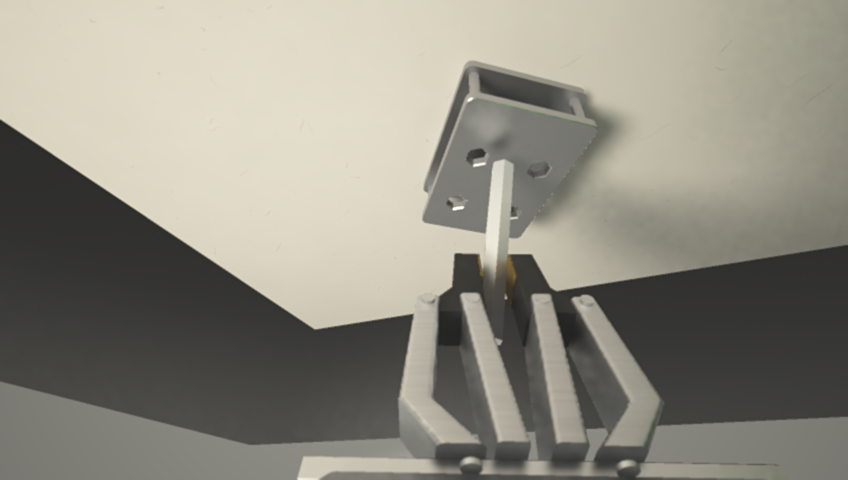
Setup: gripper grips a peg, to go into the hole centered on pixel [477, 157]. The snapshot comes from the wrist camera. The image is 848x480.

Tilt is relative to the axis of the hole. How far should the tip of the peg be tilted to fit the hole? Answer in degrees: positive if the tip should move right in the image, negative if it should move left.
-8.4°
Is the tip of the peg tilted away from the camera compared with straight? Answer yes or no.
no
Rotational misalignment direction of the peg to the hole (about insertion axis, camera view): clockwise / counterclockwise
counterclockwise
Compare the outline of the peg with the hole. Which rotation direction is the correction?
Clockwise
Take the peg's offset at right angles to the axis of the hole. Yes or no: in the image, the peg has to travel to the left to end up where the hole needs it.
Yes
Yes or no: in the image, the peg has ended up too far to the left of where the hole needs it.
No
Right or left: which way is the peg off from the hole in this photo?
It's off to the right.
